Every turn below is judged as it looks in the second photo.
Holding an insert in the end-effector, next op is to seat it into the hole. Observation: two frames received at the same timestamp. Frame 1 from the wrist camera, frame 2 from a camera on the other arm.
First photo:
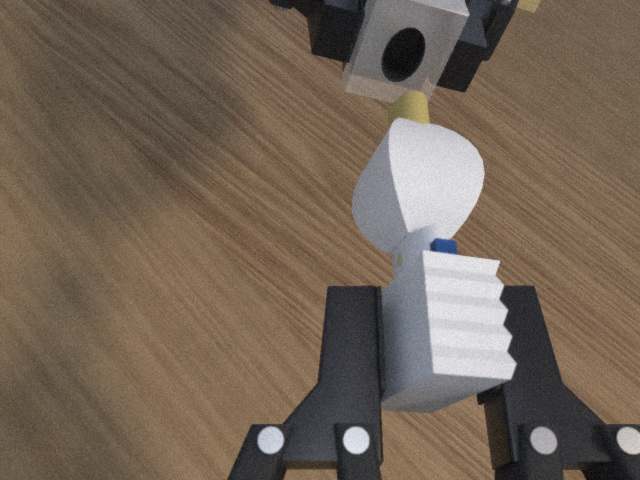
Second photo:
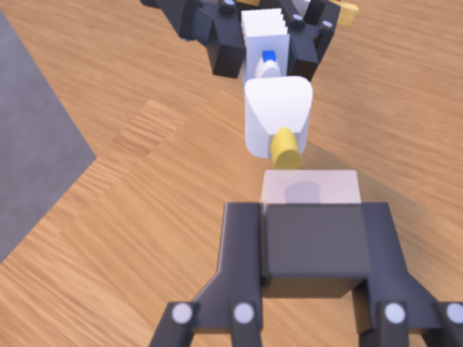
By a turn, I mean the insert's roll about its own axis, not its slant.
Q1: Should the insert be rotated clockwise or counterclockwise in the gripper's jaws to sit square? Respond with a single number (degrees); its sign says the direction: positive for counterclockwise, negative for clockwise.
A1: -17

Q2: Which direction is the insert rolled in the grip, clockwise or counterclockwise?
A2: Counterclockwise
